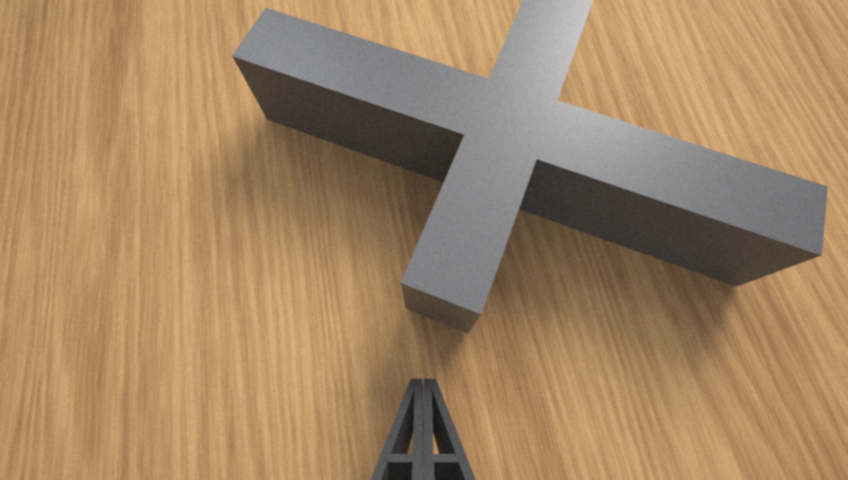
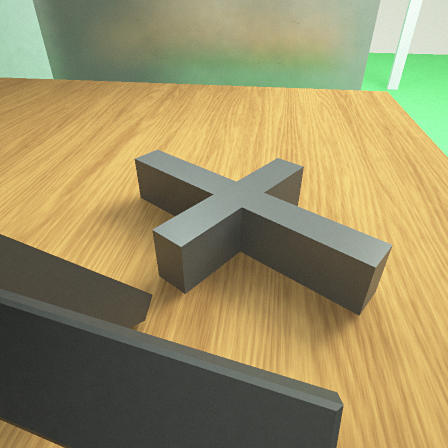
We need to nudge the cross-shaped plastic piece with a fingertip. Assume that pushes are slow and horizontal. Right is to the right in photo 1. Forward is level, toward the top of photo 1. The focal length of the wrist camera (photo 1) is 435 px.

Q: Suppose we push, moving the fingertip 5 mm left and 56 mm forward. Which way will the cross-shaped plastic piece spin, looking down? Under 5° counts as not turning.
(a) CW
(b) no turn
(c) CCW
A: a

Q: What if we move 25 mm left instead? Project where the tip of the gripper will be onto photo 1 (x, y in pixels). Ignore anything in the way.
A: (318, 397)
